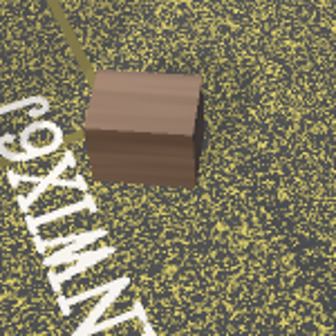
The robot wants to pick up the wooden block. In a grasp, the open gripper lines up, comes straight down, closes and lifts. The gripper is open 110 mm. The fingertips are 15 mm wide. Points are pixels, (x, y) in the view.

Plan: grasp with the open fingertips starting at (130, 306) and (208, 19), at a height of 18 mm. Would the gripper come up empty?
No
